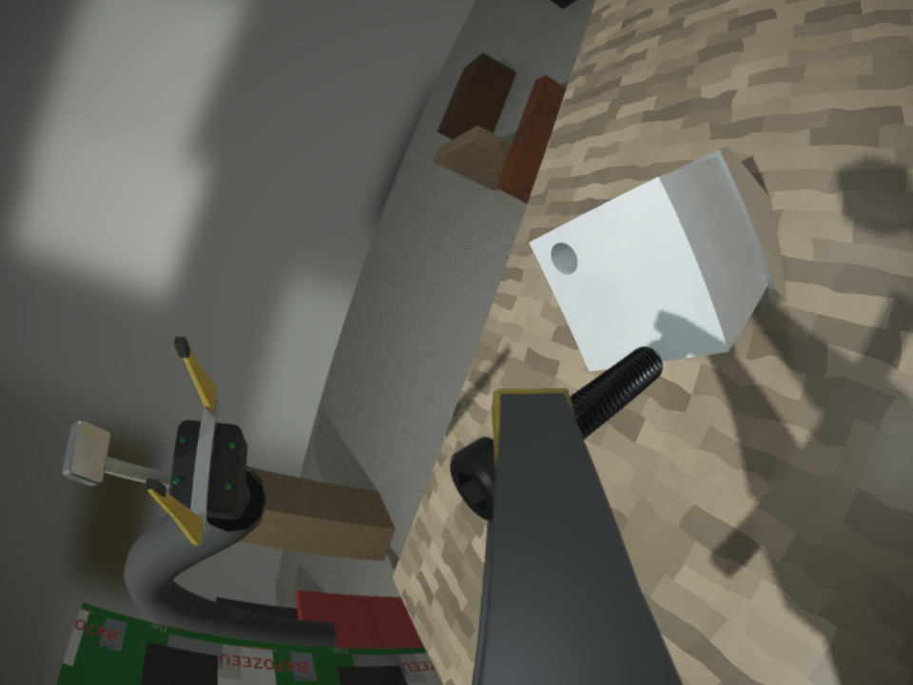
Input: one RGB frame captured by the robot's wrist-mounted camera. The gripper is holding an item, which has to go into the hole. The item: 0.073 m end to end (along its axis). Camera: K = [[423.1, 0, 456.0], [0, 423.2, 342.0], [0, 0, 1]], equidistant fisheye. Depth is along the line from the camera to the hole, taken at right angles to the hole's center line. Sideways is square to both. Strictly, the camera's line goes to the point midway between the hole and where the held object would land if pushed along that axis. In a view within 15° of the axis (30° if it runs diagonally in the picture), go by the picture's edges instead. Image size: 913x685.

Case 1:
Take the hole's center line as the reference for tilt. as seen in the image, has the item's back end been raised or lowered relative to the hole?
it's been raised.
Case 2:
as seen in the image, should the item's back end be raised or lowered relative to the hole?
it should be lowered.
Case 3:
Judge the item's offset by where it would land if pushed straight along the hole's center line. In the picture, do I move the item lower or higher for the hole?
Move it higher in the picture.
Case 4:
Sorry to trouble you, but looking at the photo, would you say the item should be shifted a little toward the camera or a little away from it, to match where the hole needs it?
away
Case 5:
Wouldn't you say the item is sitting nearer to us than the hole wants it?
Yes
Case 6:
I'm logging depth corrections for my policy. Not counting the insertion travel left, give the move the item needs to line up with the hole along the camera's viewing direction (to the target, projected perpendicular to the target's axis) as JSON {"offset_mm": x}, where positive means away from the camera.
{"offset_mm": 24}
